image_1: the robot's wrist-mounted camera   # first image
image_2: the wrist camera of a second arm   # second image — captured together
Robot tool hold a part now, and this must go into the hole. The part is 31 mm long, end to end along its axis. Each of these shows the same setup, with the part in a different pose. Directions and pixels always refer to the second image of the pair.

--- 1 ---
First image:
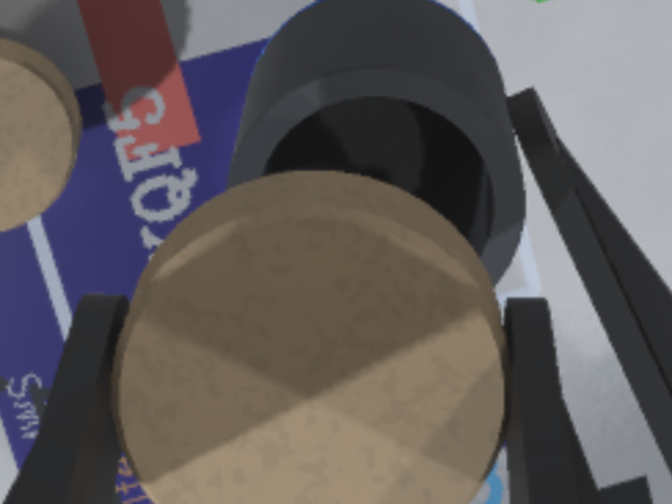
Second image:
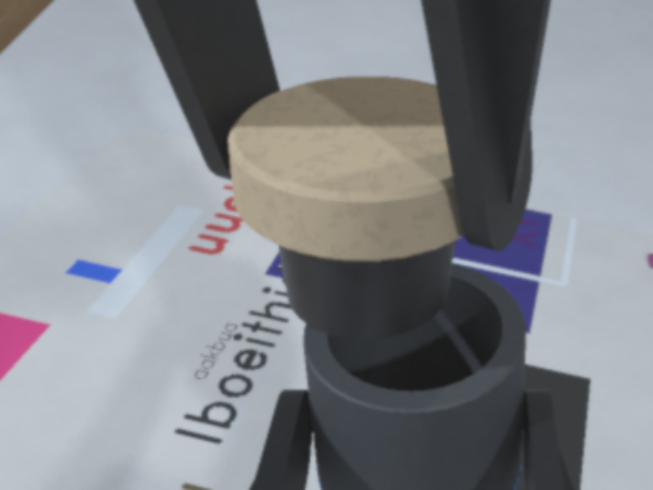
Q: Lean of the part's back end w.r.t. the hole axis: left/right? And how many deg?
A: 2 degrees right
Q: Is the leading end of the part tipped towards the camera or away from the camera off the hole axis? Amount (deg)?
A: 2 degrees towards
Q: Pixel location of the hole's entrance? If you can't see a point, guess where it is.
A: [415, 326]

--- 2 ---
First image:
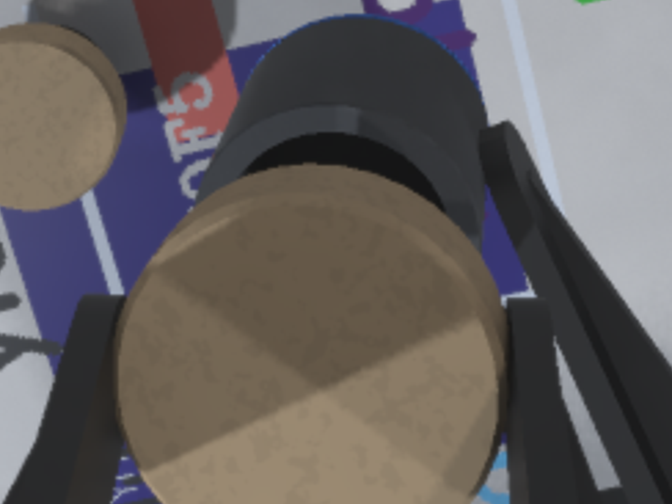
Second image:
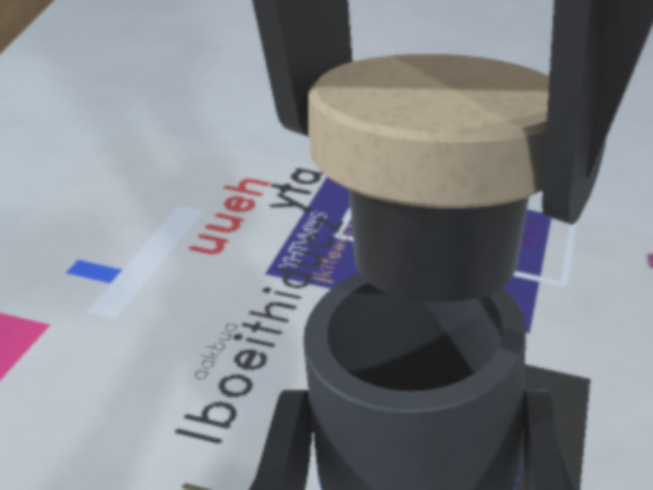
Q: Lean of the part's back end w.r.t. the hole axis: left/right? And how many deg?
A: 3 degrees right
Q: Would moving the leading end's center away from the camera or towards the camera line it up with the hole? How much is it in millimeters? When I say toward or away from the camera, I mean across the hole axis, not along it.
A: 0.7 mm towards
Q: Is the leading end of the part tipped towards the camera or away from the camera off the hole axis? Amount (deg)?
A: 8 degrees towards
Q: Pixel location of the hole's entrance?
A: [415, 326]

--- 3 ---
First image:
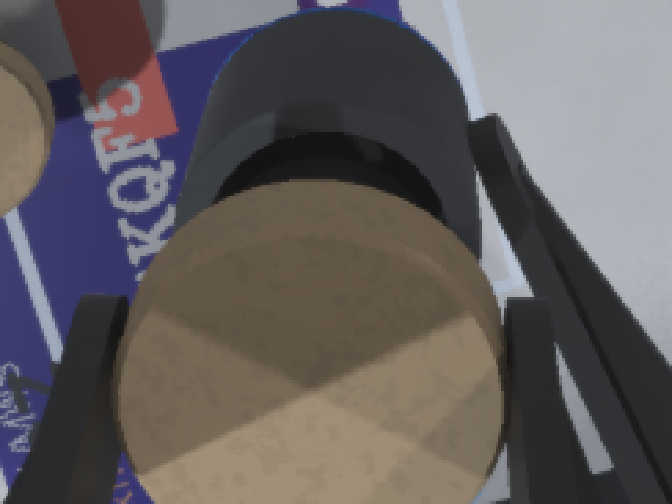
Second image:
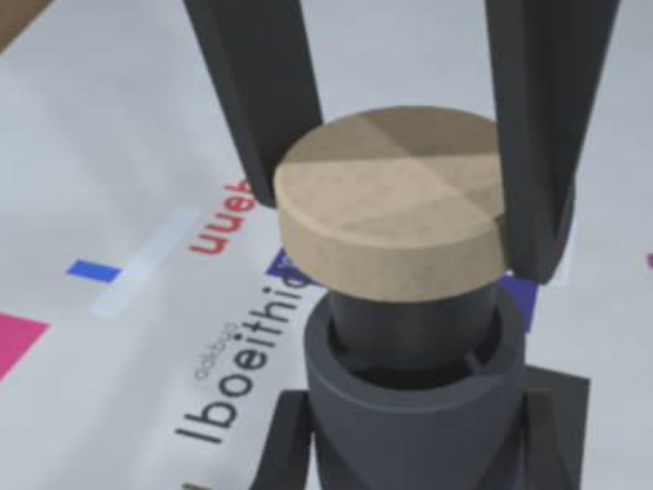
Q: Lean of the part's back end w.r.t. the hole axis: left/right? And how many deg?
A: 0 degrees
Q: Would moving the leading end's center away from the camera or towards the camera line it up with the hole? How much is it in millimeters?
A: 0.0 mm
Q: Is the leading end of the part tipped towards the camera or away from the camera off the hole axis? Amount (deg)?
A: 0 degrees
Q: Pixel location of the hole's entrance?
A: [415, 326]

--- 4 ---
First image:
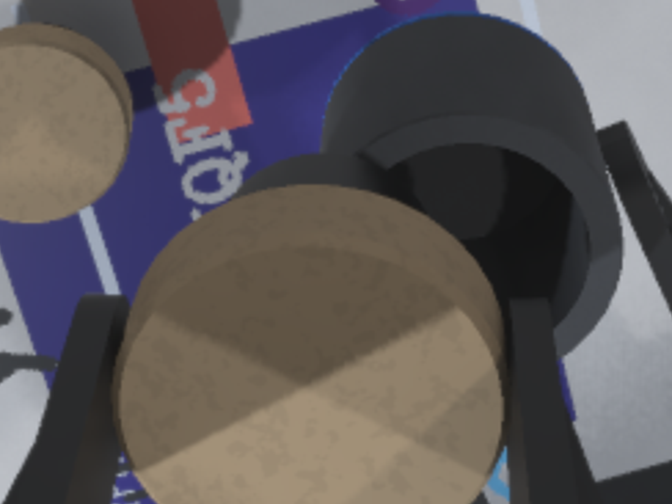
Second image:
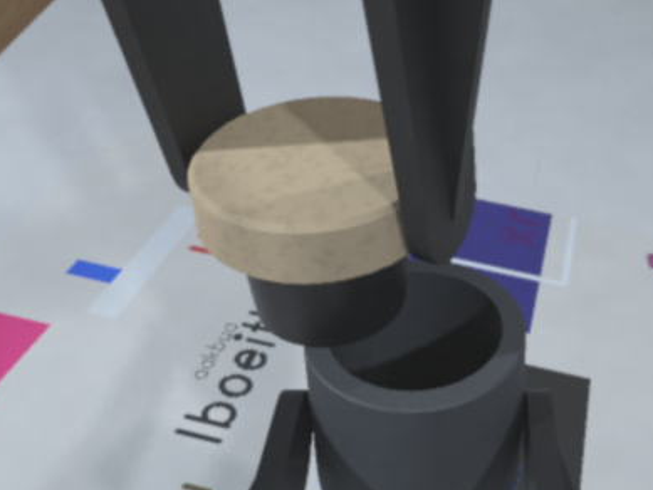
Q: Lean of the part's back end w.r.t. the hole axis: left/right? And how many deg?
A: 1 degree left
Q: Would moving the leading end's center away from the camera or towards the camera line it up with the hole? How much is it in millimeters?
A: 10.0 mm towards
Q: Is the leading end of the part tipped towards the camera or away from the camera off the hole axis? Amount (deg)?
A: 1 degree away
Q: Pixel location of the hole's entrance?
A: [415, 326]
